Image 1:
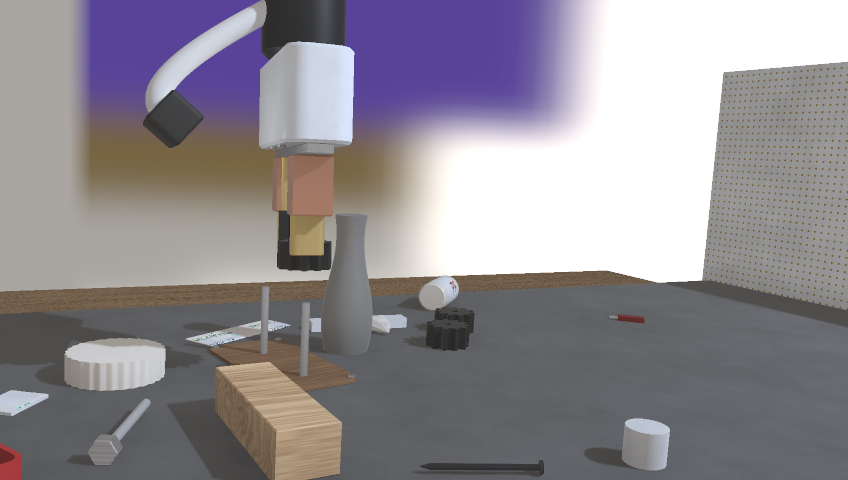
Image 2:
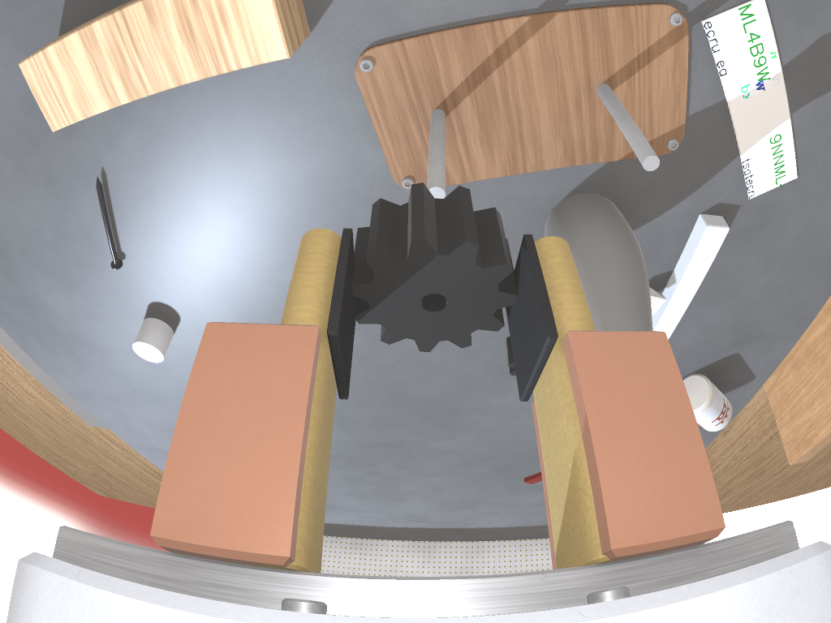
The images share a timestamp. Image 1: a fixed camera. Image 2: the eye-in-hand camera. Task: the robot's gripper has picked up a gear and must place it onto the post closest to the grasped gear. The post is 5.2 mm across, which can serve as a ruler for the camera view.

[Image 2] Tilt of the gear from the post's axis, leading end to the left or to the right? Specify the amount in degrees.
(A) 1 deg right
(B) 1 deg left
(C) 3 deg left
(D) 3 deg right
C
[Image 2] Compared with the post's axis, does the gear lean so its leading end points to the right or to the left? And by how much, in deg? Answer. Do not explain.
3 deg left
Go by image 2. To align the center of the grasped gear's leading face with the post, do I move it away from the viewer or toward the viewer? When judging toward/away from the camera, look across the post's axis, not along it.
away
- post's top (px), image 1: (306, 302)
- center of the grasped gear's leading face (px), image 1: (304, 268)
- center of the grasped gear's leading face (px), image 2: (431, 245)
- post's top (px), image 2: (436, 194)
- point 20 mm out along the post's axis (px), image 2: (434, 243)
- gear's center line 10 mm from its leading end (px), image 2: (433, 275)
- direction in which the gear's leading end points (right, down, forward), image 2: [0.00, -0.76, 0.66]
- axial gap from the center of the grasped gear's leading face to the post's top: 23.4 mm
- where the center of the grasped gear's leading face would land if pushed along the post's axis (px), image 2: (433, 187)
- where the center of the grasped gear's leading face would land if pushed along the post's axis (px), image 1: (302, 303)
